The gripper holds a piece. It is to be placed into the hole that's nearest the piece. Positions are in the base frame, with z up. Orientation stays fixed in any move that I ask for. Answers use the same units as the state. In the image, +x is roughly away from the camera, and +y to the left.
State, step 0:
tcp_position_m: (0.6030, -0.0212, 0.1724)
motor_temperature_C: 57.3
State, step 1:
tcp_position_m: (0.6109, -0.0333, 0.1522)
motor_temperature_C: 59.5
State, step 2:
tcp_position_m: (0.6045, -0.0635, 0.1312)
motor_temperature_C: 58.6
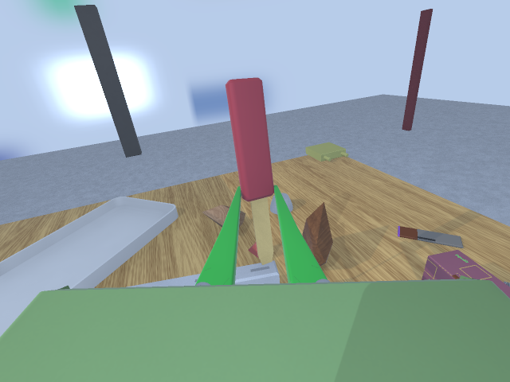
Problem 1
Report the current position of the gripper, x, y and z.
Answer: (0.6045, -0.0635, 0.1312)
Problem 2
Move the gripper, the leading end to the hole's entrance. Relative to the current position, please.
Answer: (-0.0052, 0.0048, -0.0004)
